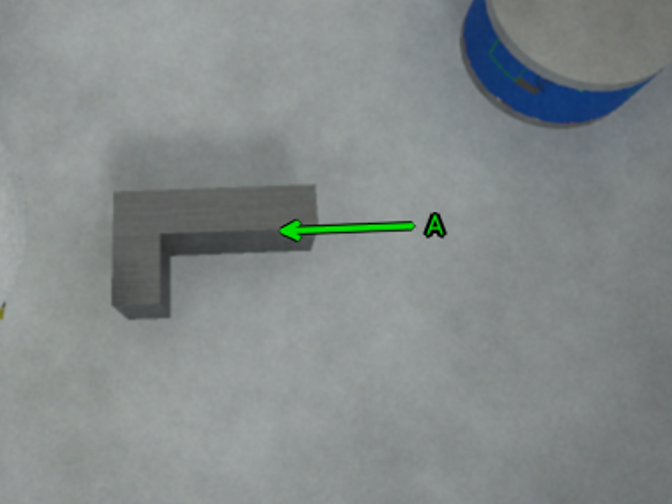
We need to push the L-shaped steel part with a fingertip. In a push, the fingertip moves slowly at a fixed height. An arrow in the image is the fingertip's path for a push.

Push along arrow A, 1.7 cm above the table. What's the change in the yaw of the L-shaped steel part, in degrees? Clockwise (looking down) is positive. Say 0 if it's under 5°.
0

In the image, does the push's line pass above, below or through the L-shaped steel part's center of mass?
Through it

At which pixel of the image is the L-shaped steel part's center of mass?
[198, 236]

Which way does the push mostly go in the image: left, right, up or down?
left
